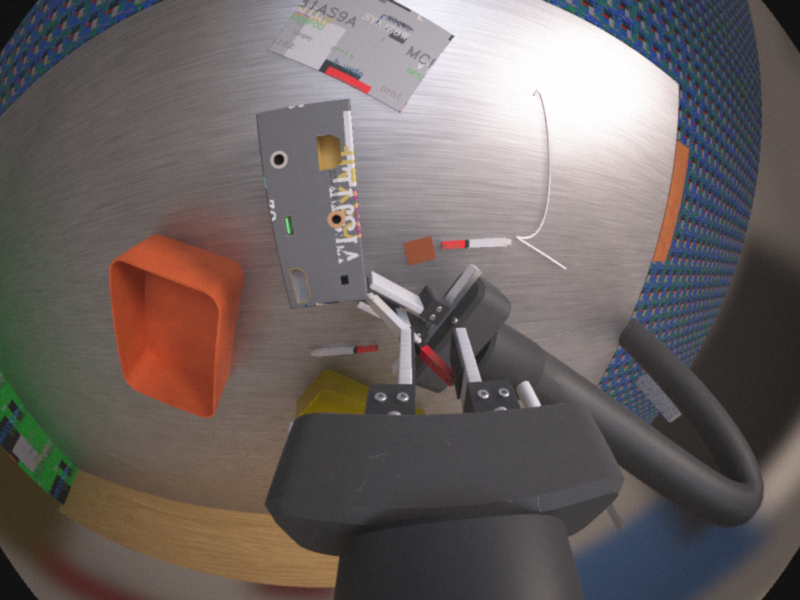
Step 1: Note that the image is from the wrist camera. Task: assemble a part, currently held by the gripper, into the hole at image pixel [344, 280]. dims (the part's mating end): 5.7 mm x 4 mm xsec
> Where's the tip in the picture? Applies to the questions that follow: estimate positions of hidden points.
(368, 296)

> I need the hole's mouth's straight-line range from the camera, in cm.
19.2 cm

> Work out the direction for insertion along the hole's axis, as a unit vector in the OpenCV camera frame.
[-0.16, -0.49, 0.86]

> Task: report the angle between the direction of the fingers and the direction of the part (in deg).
39°

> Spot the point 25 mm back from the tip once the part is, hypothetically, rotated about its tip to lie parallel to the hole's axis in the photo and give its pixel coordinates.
(371, 318)

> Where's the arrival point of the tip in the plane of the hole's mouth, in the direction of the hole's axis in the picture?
(367, 288)

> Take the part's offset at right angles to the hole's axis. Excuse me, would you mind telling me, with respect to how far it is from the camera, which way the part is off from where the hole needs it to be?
Too far from the camera

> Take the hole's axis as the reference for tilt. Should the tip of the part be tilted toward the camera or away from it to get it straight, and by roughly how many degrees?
Away from the camera, 10°

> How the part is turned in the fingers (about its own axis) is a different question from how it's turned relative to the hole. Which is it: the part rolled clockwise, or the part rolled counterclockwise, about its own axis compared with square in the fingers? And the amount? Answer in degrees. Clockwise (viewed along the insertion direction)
Unclear from this view: probably between 10° clockwise and 20° counterclockwise. I'd look again from closer, or from another side.

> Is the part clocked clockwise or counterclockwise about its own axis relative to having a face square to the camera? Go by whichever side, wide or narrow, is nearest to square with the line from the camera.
Clockwise

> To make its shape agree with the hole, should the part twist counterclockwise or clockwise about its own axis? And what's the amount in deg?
Can't tell exactly from this view: somewhere between 21° clockwise and 10° counterclockwise. A closer look or another angle would help.

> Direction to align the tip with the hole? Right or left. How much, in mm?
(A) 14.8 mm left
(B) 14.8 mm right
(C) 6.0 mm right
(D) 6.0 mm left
A

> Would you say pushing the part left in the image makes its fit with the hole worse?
No

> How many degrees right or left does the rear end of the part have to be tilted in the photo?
27° left.
